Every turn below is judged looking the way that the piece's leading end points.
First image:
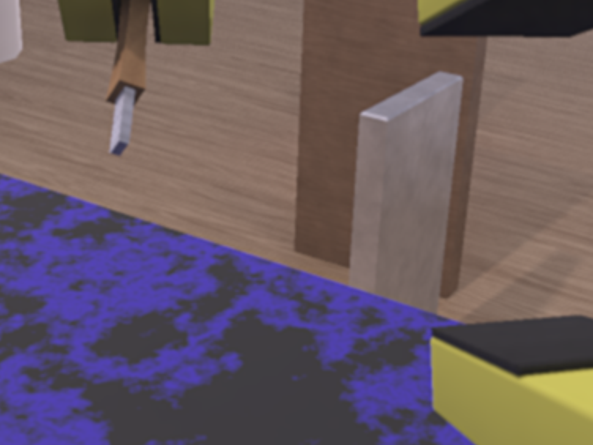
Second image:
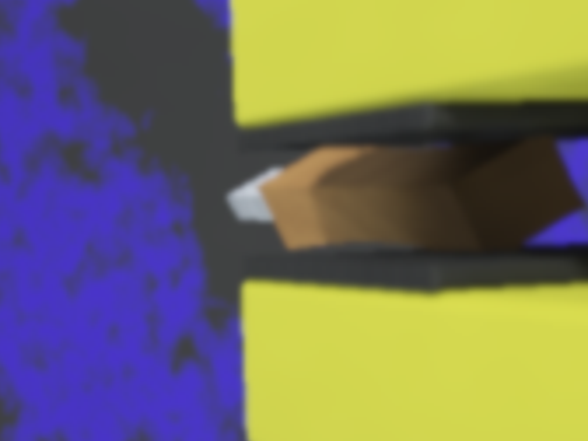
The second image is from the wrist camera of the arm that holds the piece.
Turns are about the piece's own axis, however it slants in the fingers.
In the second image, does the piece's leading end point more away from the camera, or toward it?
away

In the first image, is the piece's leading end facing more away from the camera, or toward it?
toward

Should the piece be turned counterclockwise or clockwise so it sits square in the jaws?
clockwise
